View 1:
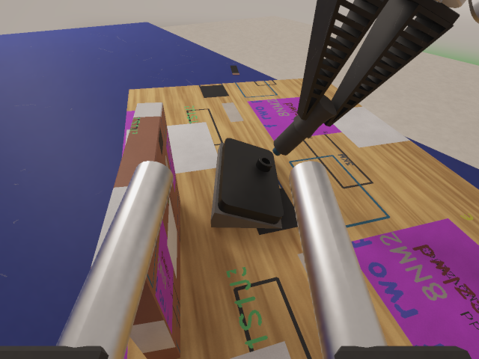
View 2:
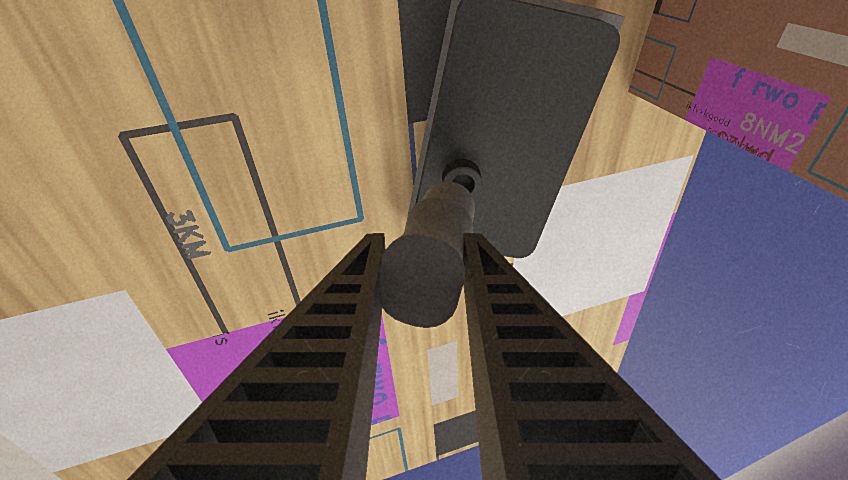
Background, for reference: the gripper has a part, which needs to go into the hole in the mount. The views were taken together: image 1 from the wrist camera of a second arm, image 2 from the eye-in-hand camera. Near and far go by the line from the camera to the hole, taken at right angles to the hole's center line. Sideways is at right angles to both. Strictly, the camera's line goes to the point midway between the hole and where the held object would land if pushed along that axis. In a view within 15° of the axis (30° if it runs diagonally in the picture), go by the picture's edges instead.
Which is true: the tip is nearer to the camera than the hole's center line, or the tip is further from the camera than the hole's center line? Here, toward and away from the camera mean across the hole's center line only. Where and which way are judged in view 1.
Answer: Further
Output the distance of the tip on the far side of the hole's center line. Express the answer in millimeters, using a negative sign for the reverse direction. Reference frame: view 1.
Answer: 2.8
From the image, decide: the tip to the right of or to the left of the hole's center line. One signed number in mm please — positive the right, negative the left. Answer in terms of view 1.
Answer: 4.2
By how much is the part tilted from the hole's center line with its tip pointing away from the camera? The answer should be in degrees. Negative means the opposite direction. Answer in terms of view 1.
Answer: 5
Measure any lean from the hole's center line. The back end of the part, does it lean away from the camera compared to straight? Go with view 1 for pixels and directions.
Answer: No
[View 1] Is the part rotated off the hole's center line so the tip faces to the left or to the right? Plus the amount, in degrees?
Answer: Left, 15°
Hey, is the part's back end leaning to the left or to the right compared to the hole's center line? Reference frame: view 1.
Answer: Right
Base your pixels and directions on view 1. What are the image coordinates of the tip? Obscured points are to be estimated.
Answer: [276, 152]
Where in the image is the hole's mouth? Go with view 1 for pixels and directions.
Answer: [266, 160]
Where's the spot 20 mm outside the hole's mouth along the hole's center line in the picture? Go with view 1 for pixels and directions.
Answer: [275, 144]
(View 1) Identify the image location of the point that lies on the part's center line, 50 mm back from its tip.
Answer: [314, 115]
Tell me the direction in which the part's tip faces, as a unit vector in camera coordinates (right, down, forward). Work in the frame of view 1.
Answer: [-0.53, 0.50, 0.68]
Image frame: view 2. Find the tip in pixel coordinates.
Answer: [450, 201]
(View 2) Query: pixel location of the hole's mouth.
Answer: [462, 185]
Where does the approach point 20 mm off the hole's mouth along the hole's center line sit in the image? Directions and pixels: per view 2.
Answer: [467, 212]
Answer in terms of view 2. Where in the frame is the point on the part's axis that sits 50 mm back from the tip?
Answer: [428, 258]
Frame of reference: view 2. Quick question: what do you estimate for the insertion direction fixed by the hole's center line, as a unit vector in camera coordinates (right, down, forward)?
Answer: [0.00, -0.56, 0.83]
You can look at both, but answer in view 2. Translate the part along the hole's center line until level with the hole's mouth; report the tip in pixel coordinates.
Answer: [449, 186]
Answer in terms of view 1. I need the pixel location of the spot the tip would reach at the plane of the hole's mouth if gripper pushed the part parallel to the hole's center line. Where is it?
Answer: [270, 161]
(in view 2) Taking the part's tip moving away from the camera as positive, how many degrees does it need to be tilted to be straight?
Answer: -13°
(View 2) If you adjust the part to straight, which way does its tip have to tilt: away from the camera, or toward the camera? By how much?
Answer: Toward the camera, 13 degrees
